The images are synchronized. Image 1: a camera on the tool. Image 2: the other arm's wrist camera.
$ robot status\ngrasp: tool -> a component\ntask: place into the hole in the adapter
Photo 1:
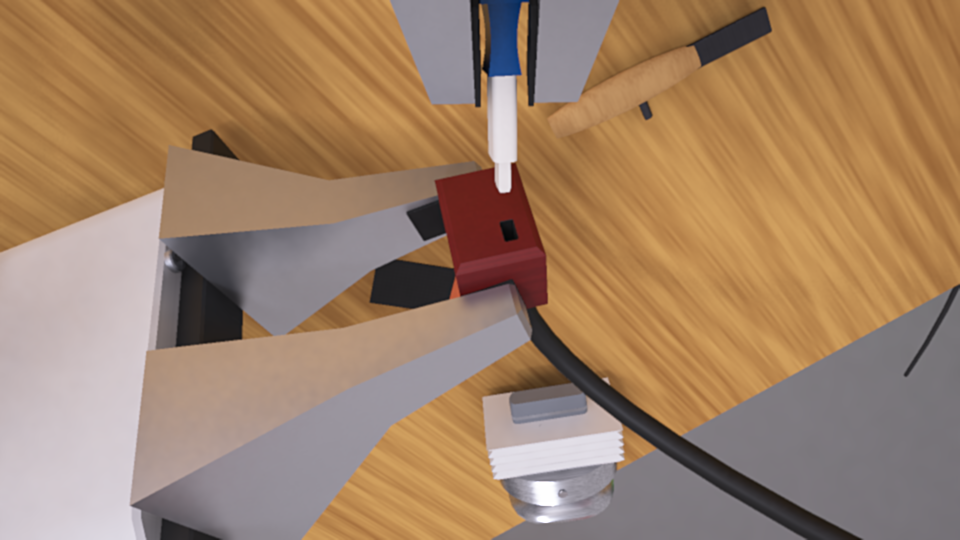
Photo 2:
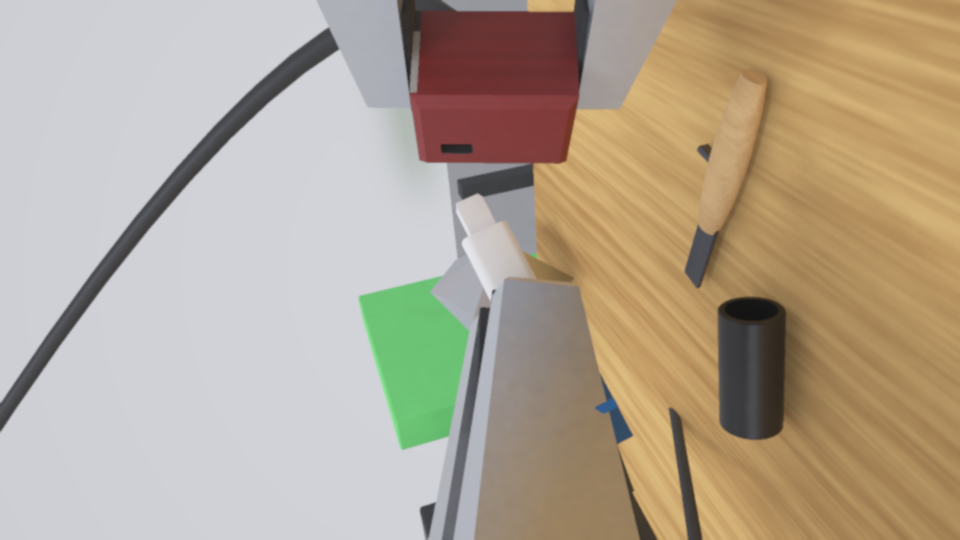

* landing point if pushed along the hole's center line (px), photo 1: [506, 223]
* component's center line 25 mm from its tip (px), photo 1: [500, 24]
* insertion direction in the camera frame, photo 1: [0.10, 0.58, 0.80]
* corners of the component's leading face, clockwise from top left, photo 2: [456, 202], [478, 193], [477, 197], [456, 206]

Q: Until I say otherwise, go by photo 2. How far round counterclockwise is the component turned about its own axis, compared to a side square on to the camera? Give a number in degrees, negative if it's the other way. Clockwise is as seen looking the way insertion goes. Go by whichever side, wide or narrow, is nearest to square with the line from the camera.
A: -11
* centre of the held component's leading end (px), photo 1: [502, 188]

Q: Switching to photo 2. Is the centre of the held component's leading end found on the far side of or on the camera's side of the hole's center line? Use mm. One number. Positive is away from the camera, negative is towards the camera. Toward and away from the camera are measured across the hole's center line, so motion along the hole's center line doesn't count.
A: 0

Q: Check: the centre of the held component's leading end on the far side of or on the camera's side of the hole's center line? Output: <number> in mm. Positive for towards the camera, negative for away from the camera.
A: 0
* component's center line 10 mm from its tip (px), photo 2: [499, 262]
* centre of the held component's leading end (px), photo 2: [467, 200]

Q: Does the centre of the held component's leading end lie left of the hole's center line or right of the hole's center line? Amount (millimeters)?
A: right, 2 mm

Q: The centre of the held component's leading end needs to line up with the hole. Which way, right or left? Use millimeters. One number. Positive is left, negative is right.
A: +2
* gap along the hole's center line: 9 mm
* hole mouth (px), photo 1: [508, 230]
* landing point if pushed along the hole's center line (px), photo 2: [468, 148]

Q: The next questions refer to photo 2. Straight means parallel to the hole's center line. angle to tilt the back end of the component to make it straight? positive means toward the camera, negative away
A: +9°

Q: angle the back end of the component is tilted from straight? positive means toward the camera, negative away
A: -9°
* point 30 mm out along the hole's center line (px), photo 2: [451, 347]

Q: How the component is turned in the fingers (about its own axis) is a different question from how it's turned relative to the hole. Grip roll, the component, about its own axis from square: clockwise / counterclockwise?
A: counterclockwise
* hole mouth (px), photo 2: [456, 148]
